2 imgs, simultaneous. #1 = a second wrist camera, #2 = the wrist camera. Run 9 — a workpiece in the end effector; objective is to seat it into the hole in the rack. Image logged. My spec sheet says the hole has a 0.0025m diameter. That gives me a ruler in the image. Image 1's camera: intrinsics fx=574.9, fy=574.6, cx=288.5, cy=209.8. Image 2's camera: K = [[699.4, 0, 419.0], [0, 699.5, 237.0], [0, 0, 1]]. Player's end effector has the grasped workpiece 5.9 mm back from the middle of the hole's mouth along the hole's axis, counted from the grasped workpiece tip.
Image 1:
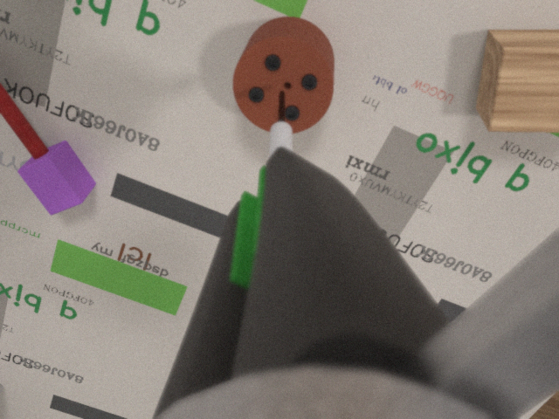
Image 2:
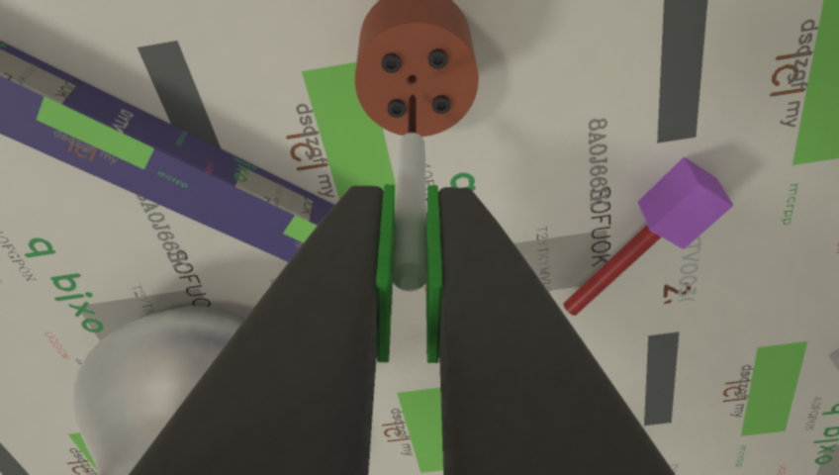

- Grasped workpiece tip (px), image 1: (282, 90)
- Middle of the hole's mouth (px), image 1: (287, 86)
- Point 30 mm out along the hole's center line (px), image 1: (278, 122)
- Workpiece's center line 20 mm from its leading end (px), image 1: (281, 116)
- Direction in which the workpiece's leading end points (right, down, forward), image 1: [0.00, -0.55, 0.83]
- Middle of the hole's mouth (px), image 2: (412, 79)
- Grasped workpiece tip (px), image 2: (412, 94)
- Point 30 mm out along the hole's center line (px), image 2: (413, 135)
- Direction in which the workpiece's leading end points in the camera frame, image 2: [0.00, -0.55, 0.83]
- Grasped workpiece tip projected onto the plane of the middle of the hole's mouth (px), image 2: (412, 84)
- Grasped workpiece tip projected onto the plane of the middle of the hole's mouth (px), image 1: (283, 84)

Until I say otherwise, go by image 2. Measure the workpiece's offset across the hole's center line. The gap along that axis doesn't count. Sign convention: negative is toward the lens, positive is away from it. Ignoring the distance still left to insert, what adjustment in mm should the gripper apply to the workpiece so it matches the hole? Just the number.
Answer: -1.4

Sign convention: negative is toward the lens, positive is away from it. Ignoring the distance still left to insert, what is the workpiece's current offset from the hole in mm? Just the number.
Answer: 1.4

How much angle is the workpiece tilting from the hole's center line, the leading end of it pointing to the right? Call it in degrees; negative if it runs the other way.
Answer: 1

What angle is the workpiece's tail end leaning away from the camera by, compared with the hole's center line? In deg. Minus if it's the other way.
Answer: -5

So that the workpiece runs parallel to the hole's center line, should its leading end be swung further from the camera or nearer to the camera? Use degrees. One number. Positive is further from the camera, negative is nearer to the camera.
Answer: -5
